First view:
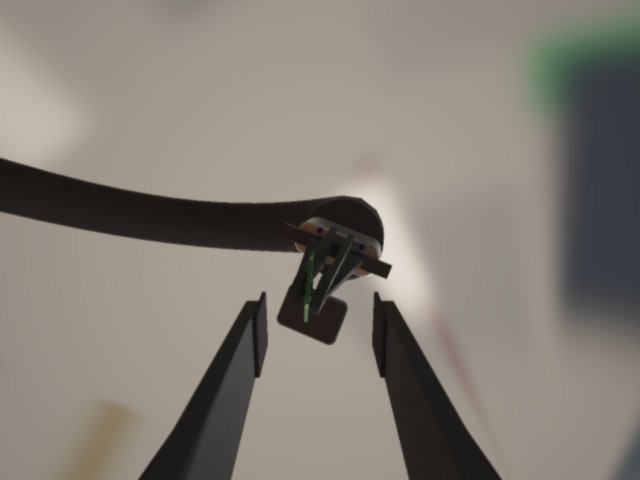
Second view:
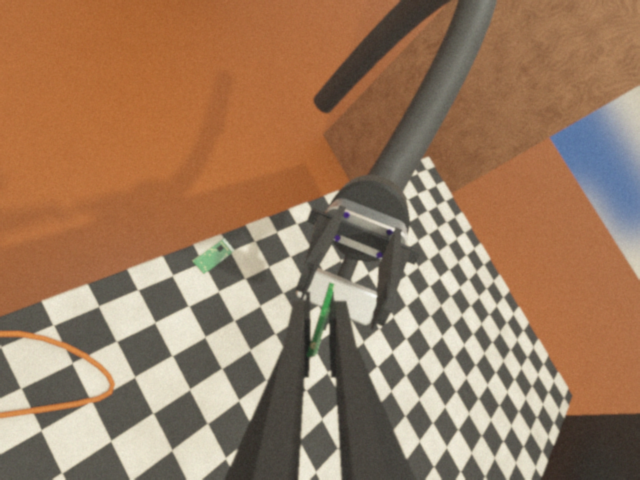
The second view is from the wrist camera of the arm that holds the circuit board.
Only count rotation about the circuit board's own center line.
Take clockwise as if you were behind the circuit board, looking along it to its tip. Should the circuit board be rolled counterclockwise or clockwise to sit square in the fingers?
counterclockwise
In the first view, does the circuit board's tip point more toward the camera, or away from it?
toward
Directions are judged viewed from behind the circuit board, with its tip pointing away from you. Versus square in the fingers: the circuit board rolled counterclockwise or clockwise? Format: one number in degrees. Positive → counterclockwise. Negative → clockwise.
-17
